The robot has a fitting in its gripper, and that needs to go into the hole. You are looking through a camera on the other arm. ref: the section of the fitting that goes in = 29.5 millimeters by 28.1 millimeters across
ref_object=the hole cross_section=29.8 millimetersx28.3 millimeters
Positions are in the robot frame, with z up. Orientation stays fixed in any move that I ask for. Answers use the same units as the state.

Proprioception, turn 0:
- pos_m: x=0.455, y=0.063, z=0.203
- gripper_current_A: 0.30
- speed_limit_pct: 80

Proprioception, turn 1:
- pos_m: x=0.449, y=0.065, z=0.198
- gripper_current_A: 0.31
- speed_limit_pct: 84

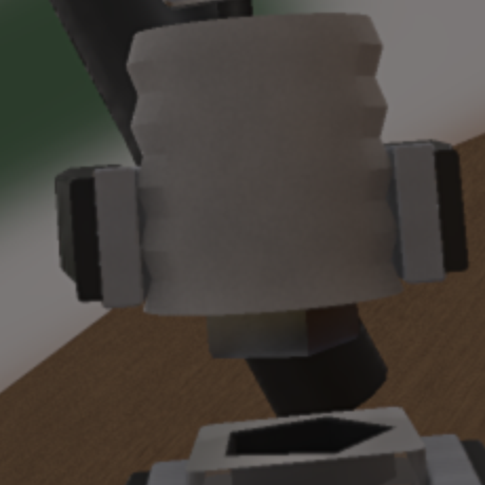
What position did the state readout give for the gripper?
x=0.449, y=0.065, z=0.198
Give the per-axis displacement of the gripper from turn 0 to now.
x=-0.006, y=0.002, z=-0.005
